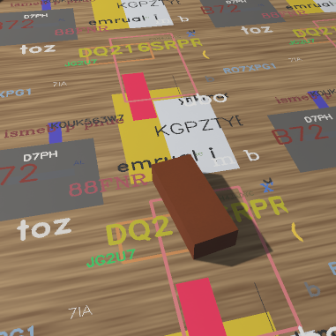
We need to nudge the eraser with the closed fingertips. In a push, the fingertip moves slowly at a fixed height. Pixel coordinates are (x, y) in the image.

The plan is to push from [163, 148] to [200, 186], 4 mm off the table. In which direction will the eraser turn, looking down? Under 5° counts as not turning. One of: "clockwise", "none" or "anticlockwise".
clockwise
